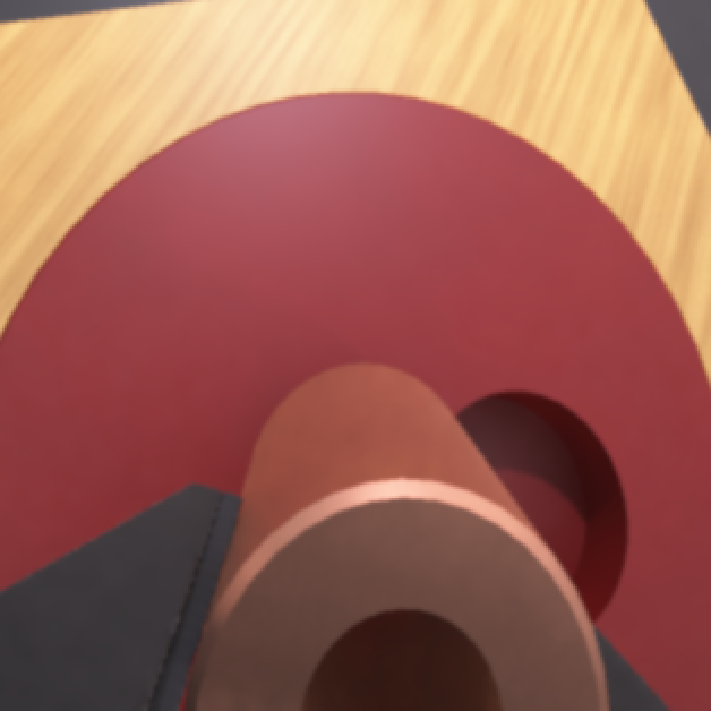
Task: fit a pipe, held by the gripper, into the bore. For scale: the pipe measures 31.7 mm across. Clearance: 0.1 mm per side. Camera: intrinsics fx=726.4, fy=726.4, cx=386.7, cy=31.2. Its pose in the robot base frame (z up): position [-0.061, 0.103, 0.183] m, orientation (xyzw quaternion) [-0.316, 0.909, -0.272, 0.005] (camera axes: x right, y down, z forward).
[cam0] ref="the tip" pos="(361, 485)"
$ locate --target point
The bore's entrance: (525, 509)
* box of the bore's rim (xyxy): [421, 391, 628, 647]
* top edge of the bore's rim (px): (516, 390)
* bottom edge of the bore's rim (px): (537, 648)
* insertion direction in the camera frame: [-0.16, 0.50, 0.85]
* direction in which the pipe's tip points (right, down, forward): [-0.09, 0.26, 0.96]
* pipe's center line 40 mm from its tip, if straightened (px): (417, 500)
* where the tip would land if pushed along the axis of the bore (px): (357, 484)
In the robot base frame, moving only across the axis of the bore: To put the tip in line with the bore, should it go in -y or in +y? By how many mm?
-y, 12.1 mm
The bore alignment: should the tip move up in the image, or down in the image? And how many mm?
down, 3.4 mm
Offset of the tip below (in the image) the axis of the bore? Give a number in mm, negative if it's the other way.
-3.4
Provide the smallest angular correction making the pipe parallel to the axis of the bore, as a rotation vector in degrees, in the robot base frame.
[15, 6, 0]
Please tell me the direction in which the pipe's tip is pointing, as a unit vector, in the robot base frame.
[0.10, -0.25, -0.96]
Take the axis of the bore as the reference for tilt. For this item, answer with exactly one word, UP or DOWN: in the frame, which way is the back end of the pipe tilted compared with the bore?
DOWN
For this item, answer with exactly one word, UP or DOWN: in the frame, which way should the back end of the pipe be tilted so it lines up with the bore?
UP
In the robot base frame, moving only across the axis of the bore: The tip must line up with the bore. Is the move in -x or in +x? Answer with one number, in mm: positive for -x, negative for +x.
22.6
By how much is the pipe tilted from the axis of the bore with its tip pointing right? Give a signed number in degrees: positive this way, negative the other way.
4
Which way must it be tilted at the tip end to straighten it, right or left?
left
